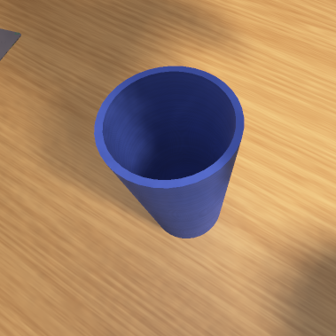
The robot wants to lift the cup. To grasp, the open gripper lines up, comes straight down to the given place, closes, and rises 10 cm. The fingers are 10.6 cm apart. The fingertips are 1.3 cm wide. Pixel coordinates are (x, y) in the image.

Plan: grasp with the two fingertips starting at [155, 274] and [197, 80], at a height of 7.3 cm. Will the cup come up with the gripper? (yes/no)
yes
